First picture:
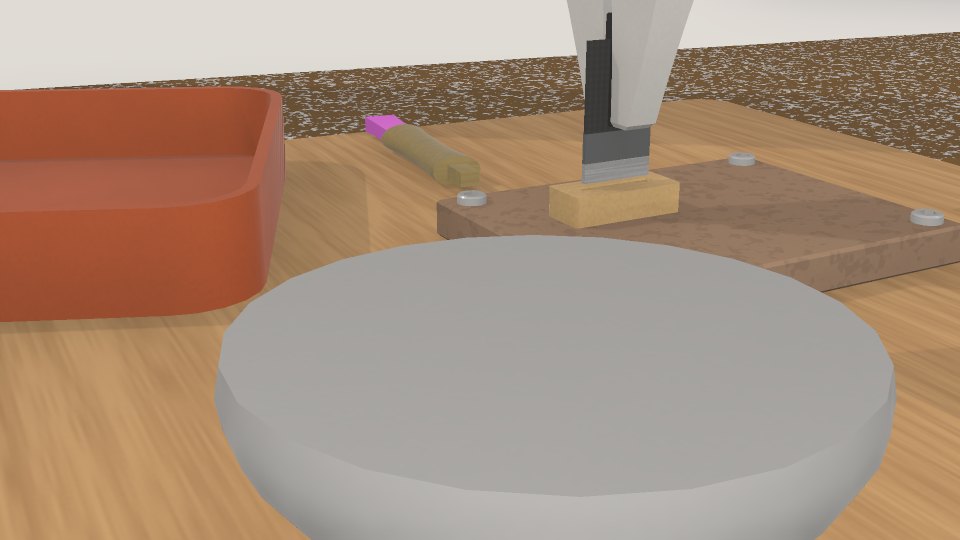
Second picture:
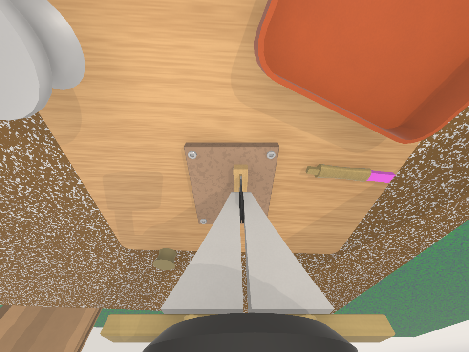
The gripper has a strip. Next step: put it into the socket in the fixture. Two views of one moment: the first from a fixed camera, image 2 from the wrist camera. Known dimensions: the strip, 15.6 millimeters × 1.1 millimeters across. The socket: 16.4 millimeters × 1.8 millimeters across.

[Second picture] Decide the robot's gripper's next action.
It's lined up and straight, so slide it straight in.
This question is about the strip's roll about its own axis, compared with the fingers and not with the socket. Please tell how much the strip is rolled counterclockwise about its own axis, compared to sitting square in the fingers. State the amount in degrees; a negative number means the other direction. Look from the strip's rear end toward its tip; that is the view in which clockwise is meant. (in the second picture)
0
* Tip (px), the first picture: (615, 178)
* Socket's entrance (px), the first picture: (615, 184)
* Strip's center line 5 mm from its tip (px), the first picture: (616, 154)
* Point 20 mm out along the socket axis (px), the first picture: (619, 85)
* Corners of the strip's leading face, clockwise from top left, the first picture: (581, 182), (645, 173), (648, 174), (584, 184)
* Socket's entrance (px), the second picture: (240, 183)
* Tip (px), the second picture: (240, 184)
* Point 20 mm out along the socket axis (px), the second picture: (241, 202)
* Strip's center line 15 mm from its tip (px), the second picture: (241, 198)
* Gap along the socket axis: 1 mm
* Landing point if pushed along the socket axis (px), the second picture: (240, 183)
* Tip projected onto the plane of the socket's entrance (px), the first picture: (615, 184)
